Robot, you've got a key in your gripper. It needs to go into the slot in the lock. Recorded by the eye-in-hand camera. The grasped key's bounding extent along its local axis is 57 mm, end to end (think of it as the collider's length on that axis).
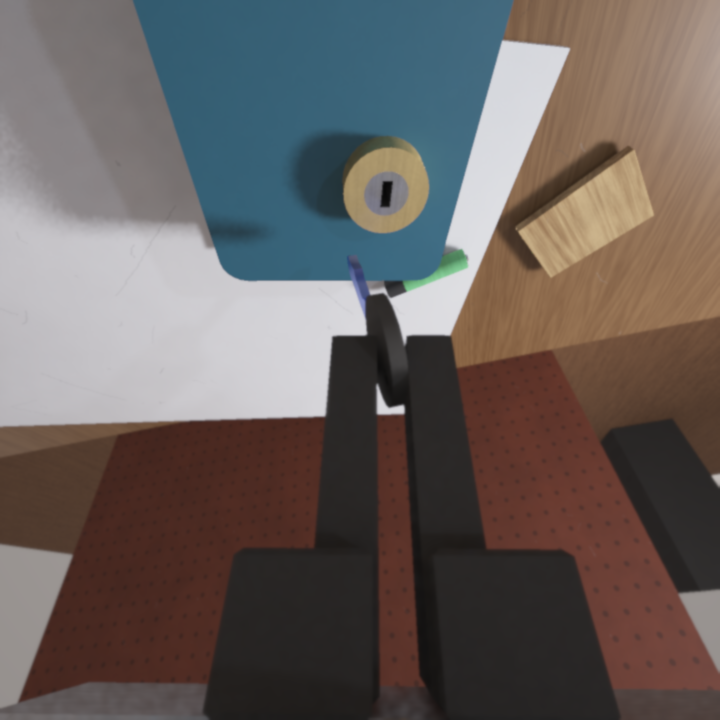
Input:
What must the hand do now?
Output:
Tilt the key's back end 9° left and 3° farther from the camera, pivoting on its leading end. Turn it 5° clockwise, as seen from its back end. Move the key 14 mm right and 16 mm closer to the camera. Then slide it straight in.
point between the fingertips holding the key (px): (389, 350)
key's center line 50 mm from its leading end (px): (392, 371)
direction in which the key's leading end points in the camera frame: [-0.23, -0.74, 0.63]
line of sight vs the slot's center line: 28°
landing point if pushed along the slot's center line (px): (350, 246)
